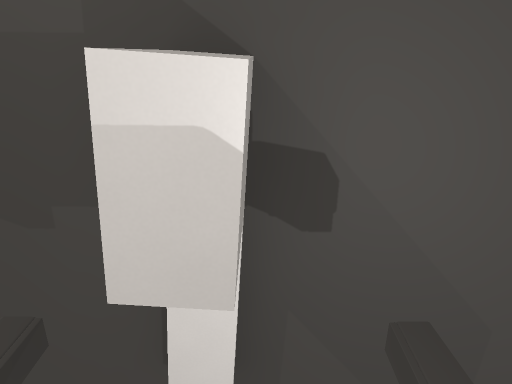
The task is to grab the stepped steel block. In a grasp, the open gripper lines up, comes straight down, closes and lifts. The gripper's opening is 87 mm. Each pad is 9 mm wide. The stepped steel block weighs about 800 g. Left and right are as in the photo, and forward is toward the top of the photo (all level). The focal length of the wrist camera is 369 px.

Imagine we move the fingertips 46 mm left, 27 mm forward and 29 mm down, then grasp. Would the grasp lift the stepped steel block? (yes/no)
no

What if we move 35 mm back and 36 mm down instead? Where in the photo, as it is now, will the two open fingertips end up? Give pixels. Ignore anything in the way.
[116, 337] and [343, 340]
